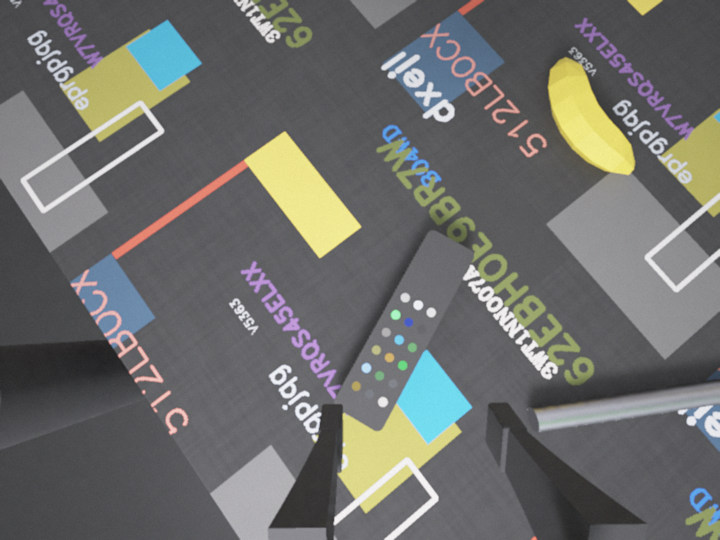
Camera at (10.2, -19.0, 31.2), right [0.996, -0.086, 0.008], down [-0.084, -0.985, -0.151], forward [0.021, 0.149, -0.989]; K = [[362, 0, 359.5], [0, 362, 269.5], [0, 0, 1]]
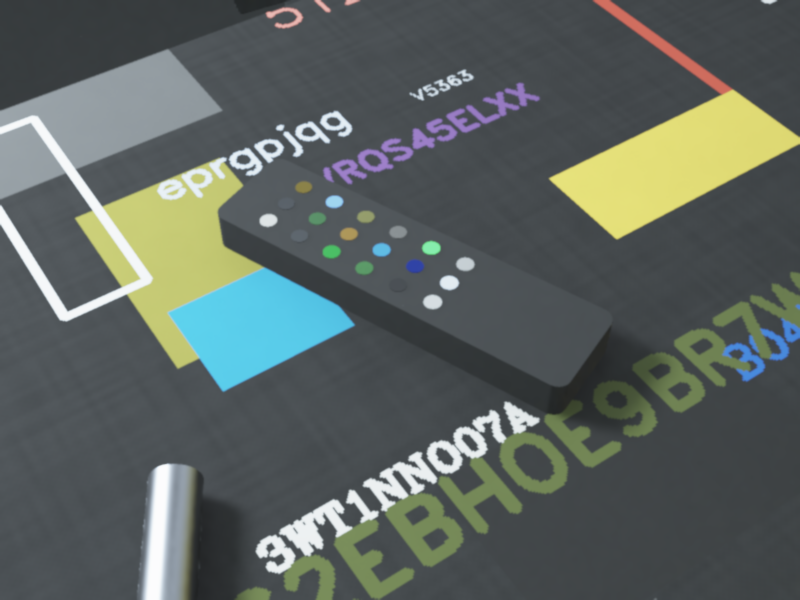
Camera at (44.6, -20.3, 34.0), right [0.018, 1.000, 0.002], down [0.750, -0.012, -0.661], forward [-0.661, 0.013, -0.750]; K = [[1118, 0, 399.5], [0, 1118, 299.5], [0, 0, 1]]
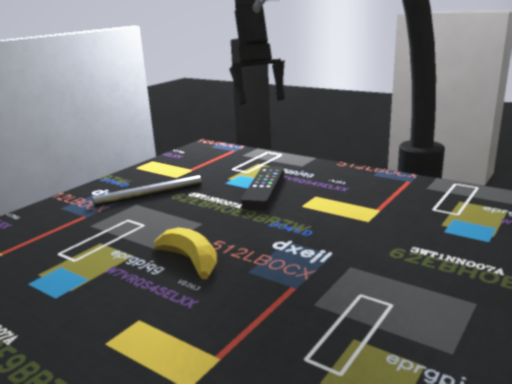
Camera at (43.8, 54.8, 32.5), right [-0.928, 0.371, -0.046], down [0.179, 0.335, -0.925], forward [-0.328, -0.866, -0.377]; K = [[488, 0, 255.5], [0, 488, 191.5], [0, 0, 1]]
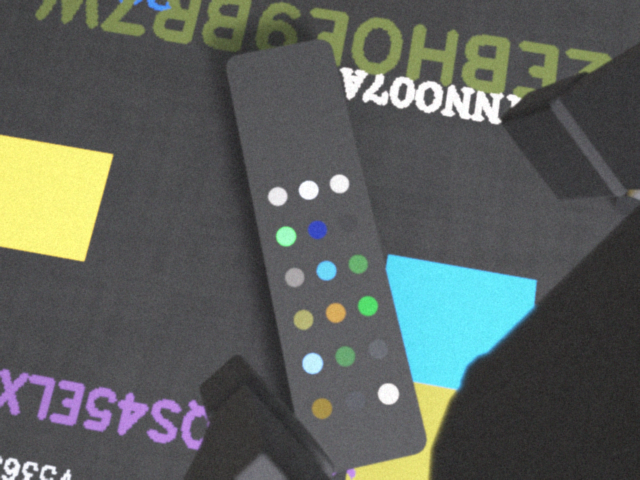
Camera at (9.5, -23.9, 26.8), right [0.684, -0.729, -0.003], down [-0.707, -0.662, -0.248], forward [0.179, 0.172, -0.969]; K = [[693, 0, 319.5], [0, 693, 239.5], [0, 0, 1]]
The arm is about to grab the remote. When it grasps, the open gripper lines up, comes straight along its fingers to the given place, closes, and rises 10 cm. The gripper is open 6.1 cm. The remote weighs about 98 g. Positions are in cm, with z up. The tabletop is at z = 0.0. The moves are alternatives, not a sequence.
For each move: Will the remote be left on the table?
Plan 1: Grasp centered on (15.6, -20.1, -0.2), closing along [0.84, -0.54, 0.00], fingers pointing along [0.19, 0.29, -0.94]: Yes.
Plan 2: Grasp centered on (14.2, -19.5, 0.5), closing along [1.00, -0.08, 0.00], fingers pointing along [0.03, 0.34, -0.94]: Yes.
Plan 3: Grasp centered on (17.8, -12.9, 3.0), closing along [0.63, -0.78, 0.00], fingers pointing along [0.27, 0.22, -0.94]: Yes.
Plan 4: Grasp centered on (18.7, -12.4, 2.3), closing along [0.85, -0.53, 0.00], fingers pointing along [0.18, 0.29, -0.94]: Yes.
